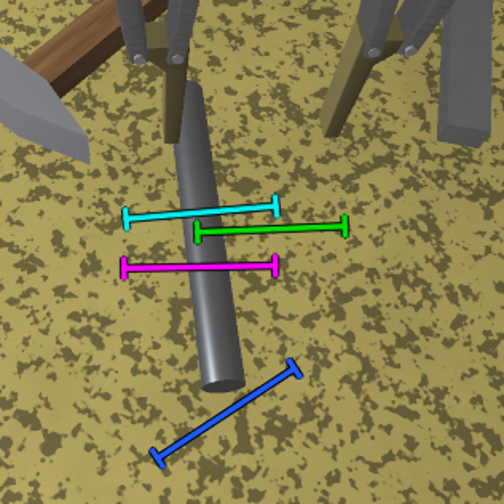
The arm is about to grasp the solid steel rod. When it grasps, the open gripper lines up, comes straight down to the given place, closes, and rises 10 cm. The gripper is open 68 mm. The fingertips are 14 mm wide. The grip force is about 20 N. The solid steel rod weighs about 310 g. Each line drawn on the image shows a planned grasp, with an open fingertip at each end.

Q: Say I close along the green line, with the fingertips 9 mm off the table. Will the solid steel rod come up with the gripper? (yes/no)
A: no
